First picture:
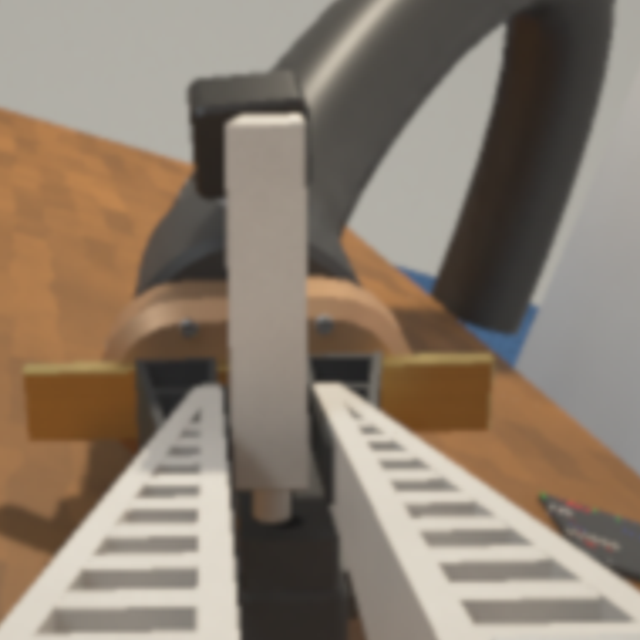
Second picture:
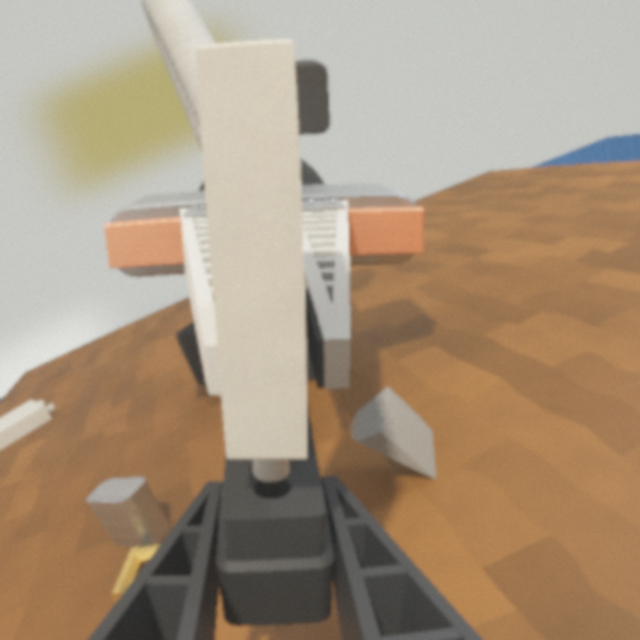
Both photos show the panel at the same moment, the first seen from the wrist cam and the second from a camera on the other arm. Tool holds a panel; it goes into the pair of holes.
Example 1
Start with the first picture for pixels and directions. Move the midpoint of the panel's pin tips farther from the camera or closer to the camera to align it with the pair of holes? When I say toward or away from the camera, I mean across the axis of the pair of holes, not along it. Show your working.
The first picture: tip at (273, 483), pair of holes at (279, 486)
The second picture: tip at (276, 424), pair of holes at (269, 435)
Let g be the gap along the axis, d the offset away from the first picture's camera, and s the offset to the right in the first picture
s ≈ -1.1 mm
In the first picture it looks 0.6 mm out along the axis: 0.94 g + 0.35 d = 0.6
In the second picture it looks 2.1 mm out along the axis: 0.86 g - 0.51 d + 0.03 s = 2.1
Solving: g = 1.3 mm, d = -1.9 mm
So: Farther

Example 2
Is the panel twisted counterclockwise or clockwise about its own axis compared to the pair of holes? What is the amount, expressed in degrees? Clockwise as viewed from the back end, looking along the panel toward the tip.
4° clockwise

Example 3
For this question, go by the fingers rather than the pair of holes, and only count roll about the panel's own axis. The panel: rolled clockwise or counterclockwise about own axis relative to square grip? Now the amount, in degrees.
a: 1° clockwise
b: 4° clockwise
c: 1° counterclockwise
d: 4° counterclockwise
b

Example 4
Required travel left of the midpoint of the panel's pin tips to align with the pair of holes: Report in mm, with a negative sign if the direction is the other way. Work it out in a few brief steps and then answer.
Tip at (273, 483), pair of holes at (279, 486)
Gap along the axis ≈ 1.3 mm
Pushed straight in, it lands at (273, 490)
Its miss has a component of 6.4 px left
Scale that way ≈ 5.67 px/mm
Offset = 6.4 / 5.67 = 1.1 mm
So: -1.1
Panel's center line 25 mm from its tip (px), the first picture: (271, 344)
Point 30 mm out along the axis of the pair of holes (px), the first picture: (277, 321)
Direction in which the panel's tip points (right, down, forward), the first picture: [0.03, 0.98, 0.19]
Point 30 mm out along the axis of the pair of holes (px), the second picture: (262, 276)
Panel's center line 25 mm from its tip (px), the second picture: (270, 294)
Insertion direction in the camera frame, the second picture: [0.06, 0.93, 0.35]
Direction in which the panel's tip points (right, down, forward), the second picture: [0.06, 0.93, 0.35]
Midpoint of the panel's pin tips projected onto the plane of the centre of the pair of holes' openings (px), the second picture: (276, 430)
